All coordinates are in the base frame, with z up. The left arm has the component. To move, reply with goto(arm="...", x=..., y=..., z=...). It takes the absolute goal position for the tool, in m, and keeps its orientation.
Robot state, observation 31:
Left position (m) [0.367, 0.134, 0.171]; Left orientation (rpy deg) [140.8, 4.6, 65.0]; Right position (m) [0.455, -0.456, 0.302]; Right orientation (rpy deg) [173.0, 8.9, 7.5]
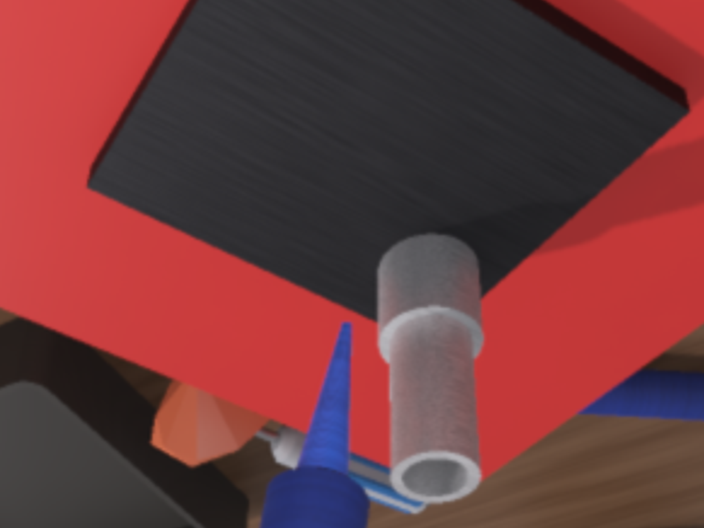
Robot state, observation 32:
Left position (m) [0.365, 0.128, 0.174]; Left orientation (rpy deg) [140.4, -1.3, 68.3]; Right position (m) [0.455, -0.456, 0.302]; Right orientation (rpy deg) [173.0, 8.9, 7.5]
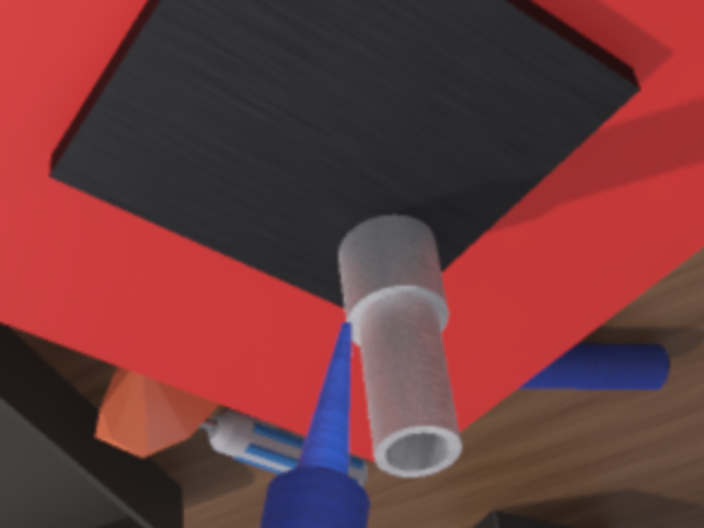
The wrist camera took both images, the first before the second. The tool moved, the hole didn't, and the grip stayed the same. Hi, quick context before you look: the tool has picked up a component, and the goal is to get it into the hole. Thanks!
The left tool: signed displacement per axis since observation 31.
[-0.002, -0.006, 0.003]

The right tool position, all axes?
[0.455, -0.456, 0.302]

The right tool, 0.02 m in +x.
goto(arm="right", x=0.475, y=-0.456, z=0.302)
